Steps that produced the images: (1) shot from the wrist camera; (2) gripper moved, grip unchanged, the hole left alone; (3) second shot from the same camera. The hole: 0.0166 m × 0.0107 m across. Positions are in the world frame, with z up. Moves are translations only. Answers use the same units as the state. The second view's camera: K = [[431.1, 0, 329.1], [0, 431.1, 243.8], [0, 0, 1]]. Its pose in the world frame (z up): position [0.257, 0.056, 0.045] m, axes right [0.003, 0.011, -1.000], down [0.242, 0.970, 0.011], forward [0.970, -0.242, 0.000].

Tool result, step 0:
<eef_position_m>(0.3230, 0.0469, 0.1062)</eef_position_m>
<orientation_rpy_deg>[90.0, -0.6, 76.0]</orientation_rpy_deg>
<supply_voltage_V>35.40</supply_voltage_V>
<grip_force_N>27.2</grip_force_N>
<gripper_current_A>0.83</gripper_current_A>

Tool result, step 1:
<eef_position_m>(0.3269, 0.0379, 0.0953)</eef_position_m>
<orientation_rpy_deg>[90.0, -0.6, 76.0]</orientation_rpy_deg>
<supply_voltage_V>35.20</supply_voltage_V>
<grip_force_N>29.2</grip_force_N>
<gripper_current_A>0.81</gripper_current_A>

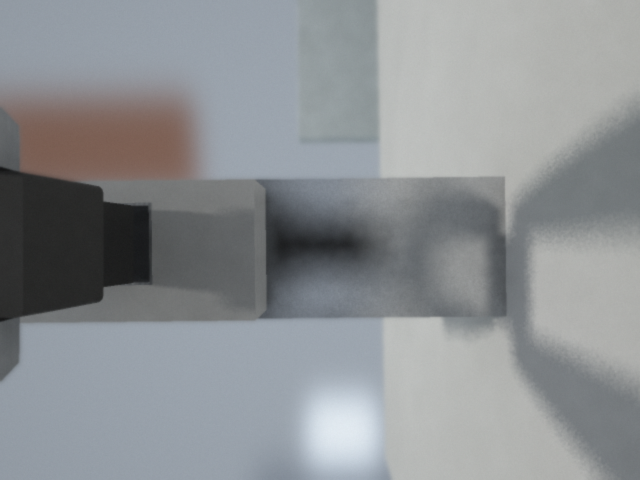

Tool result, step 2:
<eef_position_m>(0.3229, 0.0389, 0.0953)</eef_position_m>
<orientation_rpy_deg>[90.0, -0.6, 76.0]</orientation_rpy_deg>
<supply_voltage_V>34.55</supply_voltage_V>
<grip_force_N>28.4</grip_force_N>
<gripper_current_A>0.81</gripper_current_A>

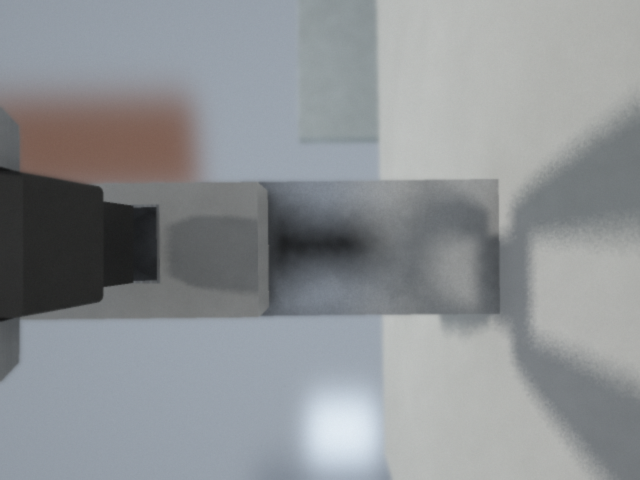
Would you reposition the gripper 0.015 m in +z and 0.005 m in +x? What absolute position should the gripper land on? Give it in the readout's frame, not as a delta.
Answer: (0.3279, 0.0389, 0.1103)
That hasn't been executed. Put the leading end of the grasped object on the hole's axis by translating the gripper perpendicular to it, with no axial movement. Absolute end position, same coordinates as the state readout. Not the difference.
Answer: (0.3229, 0.0389, 0.0939)
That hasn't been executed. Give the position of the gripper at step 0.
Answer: (0.3230, 0.0469, 0.1062)
